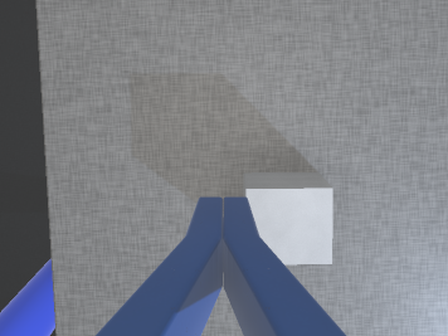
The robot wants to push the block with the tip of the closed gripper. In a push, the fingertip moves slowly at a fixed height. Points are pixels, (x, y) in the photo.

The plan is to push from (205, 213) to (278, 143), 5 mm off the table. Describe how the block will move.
It slides, and turns clockwise by about 40° (seen from above).
